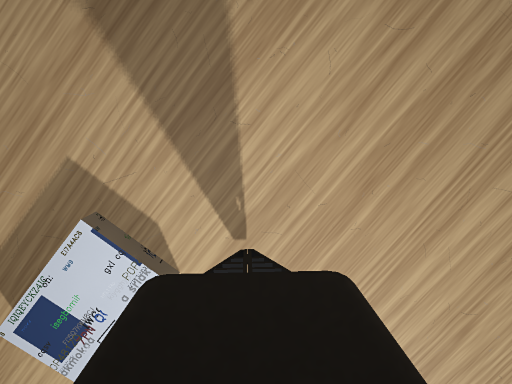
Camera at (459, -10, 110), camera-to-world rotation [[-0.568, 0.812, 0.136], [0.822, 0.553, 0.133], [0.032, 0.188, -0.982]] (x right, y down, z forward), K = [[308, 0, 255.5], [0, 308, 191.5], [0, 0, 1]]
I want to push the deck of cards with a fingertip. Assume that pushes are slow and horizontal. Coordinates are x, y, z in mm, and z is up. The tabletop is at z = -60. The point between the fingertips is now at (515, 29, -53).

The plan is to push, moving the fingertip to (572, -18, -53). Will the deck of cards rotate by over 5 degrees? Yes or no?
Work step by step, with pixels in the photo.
The push goes from (247, 257) to (122, 293).
In the photo, it goes mostly left.
The center of mass is at (91, 301).
The push's line passes through the center of mass.
Pushing left, through the center of mass, slides it with almost no turn.
Answer: No
